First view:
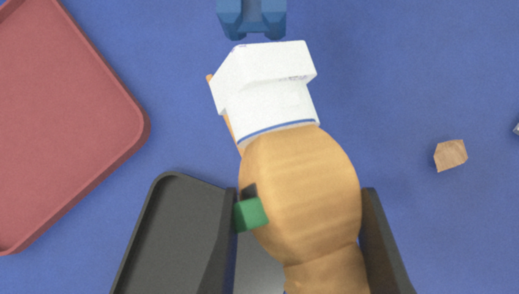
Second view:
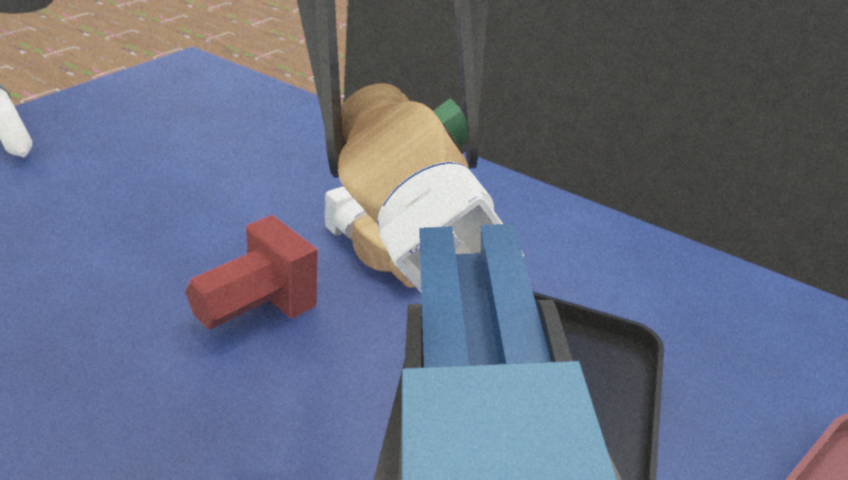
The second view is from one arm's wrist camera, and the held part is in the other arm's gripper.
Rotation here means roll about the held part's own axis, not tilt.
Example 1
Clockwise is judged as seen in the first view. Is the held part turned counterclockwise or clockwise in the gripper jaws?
Clockwise

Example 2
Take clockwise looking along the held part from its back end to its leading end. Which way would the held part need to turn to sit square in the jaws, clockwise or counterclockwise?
Counterclockwise
